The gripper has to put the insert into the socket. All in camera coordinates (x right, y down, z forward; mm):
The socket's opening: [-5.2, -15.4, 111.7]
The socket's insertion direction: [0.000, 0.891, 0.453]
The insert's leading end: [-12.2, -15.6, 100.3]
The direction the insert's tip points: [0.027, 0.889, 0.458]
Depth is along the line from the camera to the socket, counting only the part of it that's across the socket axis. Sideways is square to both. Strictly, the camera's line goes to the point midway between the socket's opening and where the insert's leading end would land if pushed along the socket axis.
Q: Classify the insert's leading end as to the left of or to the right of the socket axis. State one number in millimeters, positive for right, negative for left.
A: -7.9
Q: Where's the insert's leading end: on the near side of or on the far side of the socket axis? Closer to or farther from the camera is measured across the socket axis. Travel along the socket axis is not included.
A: Near side
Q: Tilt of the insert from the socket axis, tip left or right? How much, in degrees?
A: Right, 2°
